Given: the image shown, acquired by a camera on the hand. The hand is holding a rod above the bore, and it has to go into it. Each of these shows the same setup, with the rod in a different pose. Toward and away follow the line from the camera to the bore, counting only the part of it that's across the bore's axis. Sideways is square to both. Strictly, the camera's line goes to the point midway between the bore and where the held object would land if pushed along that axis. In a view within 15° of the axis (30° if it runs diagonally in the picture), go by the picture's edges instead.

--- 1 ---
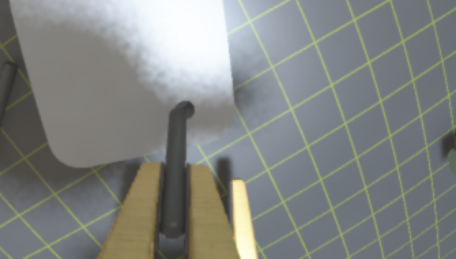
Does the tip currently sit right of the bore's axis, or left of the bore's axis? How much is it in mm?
Left, 2 mm
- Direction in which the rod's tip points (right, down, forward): [0.07, -0.60, 0.80]

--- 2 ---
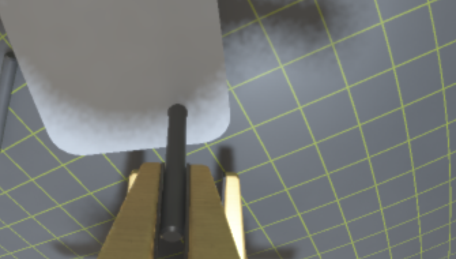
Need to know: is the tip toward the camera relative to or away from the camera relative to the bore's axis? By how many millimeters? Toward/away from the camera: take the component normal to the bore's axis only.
Toward, 1 mm
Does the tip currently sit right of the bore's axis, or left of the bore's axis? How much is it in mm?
0 mm
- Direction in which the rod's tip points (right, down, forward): [0.07, -0.64, 0.76]

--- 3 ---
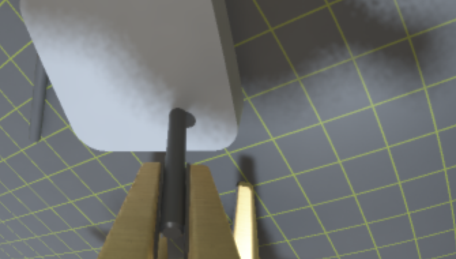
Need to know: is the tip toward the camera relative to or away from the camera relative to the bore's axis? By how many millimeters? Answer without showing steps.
Toward, 2 mm
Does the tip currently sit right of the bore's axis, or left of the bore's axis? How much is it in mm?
Left, 3 mm
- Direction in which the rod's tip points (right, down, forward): [0.07, -0.60, 0.80]

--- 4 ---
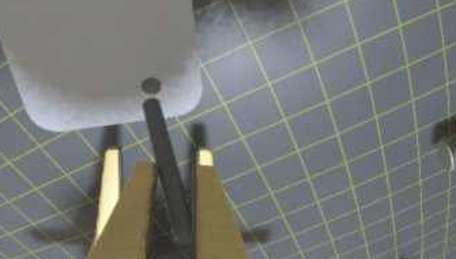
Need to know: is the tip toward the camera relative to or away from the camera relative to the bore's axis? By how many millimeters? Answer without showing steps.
0 mm
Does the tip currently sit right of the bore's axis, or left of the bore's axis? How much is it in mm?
0 mm
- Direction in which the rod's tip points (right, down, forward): [-0.18, -0.70, 0.69]

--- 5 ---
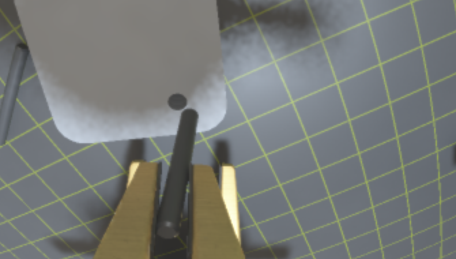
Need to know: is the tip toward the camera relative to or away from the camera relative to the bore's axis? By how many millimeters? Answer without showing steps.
Toward, 1 mm
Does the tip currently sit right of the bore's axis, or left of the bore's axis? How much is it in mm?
Right, 4 mm
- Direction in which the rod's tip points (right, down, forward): [0.17, -0.59, 0.79]

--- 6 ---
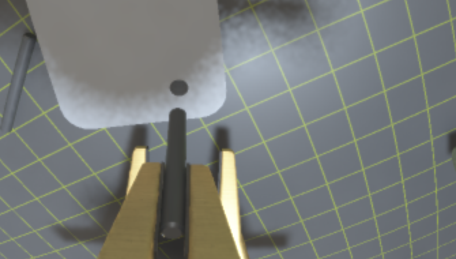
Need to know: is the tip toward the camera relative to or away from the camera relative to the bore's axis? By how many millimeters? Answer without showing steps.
0 mm
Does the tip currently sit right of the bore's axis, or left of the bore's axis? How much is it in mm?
0 mm
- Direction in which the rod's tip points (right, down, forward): [0.07, -0.60, 0.80]

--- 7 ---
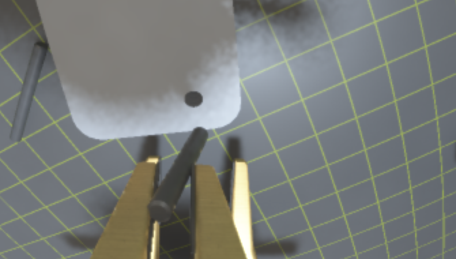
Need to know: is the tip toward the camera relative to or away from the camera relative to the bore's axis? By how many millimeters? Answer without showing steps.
Away, 4 mm
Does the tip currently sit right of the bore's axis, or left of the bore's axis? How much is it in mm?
Right, 2 mm
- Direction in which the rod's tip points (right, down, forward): [0.28, -0.37, 0.89]
